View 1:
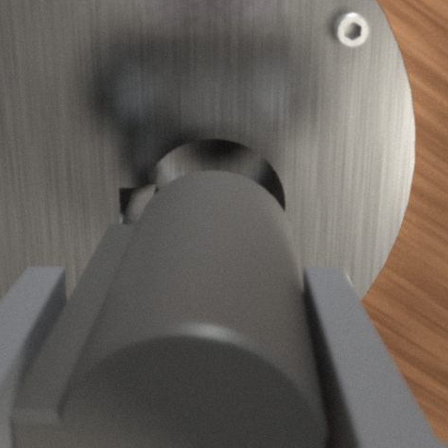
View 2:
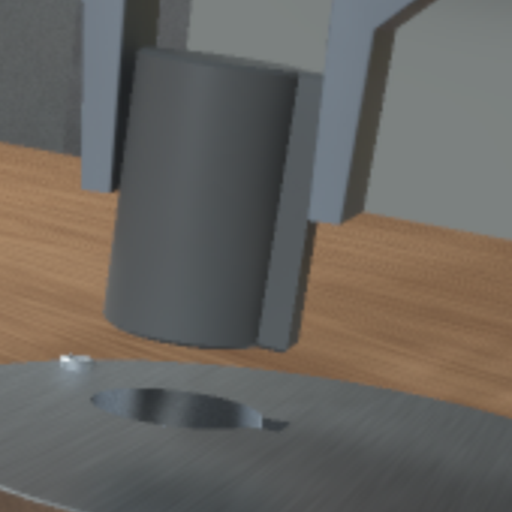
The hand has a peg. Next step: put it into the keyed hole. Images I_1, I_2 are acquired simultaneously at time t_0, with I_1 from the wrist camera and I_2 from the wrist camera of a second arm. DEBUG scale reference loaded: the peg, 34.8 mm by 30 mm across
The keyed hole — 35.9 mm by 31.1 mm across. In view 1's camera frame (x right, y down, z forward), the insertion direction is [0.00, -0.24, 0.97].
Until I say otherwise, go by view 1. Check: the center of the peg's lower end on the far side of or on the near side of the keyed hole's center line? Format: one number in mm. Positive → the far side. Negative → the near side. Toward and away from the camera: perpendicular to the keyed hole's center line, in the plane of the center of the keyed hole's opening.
0
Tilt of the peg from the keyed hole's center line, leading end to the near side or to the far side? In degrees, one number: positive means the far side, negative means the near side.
3
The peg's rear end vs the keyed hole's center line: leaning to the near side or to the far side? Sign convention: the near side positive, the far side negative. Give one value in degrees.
3
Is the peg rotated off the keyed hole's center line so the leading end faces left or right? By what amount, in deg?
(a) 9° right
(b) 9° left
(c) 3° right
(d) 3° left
c
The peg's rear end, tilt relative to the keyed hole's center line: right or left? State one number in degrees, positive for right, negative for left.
-3
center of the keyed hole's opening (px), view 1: (213, 206)
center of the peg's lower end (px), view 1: (213, 243)
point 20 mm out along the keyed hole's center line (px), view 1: (212, 256)
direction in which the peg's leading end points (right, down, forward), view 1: [0.05, -0.19, 0.98]
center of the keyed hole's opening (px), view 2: (176, 407)
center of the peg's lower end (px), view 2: (185, 328)
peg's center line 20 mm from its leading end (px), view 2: (201, 218)
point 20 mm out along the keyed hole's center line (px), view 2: (189, 298)
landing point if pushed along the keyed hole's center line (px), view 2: (176, 407)
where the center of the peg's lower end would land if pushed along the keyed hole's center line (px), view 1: (214, 208)
